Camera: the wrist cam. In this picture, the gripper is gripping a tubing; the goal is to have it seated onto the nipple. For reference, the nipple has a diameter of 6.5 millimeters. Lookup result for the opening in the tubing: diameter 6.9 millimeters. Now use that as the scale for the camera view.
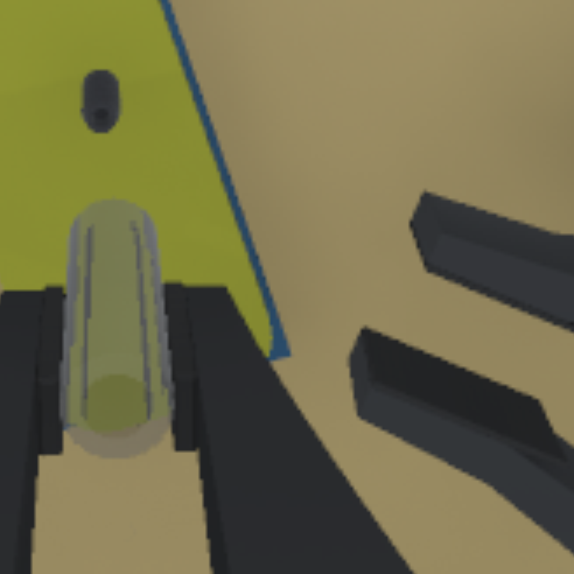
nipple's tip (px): (101, 118)
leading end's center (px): (113, 239)
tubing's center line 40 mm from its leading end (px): (116, 400)
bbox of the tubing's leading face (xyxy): [69, 197, 157, 280]
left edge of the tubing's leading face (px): (68, 240)
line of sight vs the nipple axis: 18°
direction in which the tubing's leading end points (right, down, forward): [-0.03, -0.19, 0.98]
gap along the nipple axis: 48.3 mm
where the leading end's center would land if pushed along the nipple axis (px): (109, 121)
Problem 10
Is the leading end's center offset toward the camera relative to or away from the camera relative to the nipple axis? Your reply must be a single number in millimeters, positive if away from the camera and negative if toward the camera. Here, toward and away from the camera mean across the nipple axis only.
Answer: 0.6
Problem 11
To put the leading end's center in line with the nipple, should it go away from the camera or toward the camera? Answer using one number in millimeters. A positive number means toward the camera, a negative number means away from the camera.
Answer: 0.6
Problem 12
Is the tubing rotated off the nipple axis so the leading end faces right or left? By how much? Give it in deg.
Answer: 0°
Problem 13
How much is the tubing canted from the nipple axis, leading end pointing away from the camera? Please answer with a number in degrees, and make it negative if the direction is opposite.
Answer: 0
